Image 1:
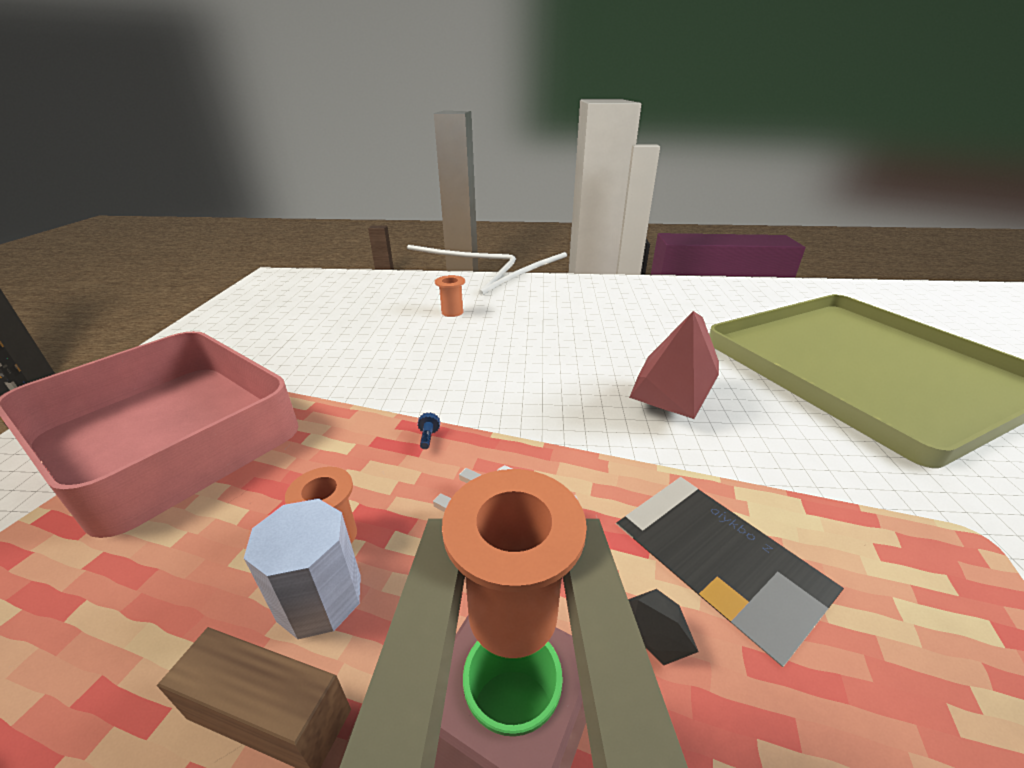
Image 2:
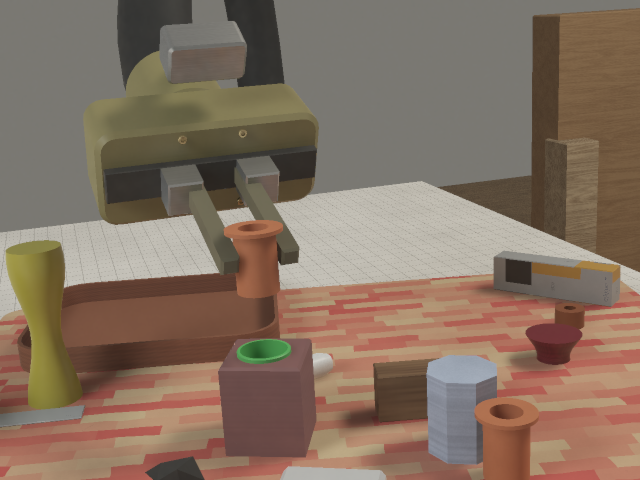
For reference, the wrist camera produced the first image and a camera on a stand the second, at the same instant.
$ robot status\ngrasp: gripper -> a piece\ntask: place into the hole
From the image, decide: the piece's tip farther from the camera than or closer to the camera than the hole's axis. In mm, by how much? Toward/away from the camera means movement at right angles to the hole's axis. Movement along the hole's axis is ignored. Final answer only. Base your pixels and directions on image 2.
0 mm

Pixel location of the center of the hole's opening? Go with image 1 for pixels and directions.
(512, 673)

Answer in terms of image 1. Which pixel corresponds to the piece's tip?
(513, 611)

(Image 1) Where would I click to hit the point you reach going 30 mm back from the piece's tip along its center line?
(514, 529)

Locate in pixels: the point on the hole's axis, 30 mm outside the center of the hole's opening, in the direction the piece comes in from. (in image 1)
(512, 613)

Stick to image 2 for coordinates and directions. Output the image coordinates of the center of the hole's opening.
(263, 349)

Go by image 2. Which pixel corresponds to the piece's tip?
(258, 291)

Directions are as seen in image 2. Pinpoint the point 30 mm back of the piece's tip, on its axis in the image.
(253, 233)

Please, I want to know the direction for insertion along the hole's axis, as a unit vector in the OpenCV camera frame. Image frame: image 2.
[0.06, 0.96, 0.26]

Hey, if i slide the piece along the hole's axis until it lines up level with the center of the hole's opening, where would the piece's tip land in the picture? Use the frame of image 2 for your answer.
(263, 349)

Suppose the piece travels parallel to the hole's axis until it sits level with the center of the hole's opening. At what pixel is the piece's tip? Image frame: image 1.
(513, 674)
